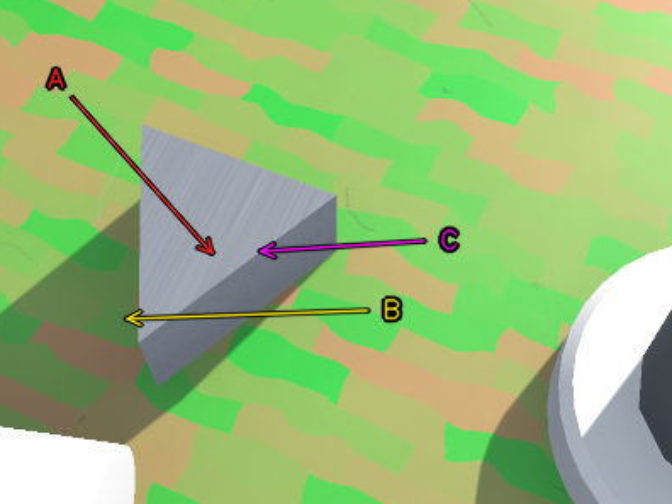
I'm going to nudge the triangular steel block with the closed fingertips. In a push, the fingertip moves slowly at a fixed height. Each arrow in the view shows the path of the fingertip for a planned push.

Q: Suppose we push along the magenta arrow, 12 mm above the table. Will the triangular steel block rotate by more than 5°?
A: Yes.
